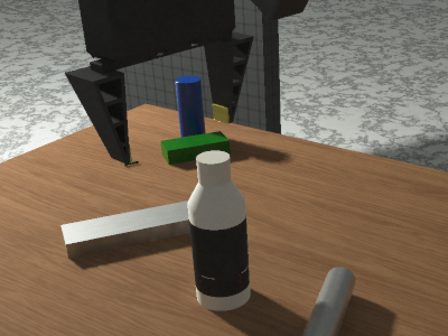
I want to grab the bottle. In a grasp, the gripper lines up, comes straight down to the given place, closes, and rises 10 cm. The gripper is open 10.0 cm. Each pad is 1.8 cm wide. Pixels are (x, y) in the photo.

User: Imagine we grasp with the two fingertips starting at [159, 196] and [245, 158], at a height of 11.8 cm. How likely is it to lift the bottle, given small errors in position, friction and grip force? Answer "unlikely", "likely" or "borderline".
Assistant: borderline
